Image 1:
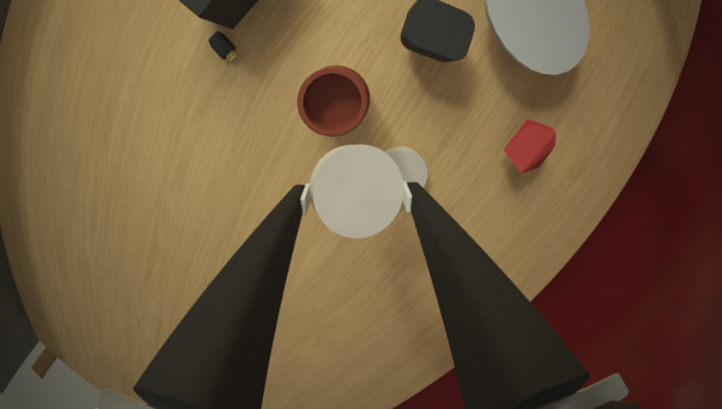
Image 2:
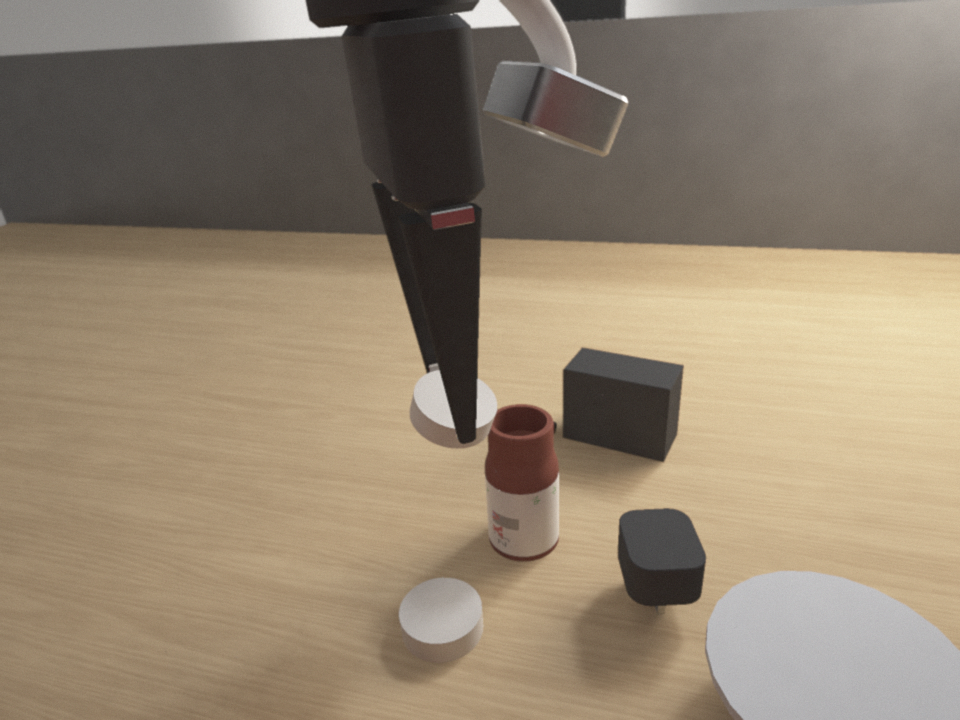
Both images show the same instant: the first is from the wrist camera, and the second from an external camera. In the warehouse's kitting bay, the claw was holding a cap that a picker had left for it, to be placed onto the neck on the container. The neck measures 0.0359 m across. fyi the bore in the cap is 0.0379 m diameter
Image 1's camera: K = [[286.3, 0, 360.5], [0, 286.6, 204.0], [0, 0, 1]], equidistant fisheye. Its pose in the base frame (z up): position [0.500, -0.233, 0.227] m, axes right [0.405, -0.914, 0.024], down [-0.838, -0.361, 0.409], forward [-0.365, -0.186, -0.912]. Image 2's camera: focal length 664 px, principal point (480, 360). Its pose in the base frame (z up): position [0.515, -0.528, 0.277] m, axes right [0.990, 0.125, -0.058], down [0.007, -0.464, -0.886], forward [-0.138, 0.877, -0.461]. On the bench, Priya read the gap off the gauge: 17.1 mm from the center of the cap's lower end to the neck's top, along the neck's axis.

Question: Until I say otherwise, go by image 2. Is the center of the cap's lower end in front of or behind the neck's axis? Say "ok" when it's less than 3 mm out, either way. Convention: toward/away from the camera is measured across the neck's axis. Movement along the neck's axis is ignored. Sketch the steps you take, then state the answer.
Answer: Leading end at (450, 417), neck at (519, 420)
Gap along the axis ≈ 17.1 mm
Pushed straight on, it lands at (452, 446)
Its miss has a component of 21.2 px toward the viewer
Scale that way ≈ 1.06 px/mm
Offset = 21.2 / 1.06 = 20.0 mm
=> In front
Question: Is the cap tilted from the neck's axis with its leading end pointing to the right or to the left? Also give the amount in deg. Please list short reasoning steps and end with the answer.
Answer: Leading end at (450, 417)
10 mm back along its center line: (454, 403)
If it were straight, that would be at (448, 400)
The difference has a component of 5.7 px to the right
At about 2.03 px/mm, that's 5.7 / 2.03 = 2.8 mm
Its rear end leans asin(2.8 / 10) = 16° that way, so its leading end points to the left
=> Left, 16°
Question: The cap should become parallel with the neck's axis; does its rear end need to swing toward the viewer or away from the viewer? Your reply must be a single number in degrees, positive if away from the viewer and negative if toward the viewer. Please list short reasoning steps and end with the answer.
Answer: Leading end at (450, 417)
10 mm back along its center line: (454, 403)
If it were straight, that would be at (448, 400)
The difference has a component of 2.2 px toward the viewer
At about 1.05 px/mm, that's 2.2 / 1.05 = 2.1 mm
Its rear end leans asin(2.1 / 10) = 12° that way, so its leading end points away from the viewer
=> +12
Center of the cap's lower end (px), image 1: (352, 188)
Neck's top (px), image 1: (332, 102)
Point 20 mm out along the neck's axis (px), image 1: (328, 105)
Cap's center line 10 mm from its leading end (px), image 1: (358, 191)
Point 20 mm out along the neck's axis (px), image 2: (518, 388)
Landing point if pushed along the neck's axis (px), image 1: (352, 176)
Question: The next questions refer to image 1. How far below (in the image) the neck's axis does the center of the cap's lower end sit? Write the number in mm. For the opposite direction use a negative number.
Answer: +39.9
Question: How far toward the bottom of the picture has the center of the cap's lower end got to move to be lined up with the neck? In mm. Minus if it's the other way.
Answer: -39.9
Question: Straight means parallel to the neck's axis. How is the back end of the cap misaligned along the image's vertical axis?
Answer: Tilted up
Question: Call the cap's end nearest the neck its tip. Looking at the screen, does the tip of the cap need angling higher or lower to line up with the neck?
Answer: Higher
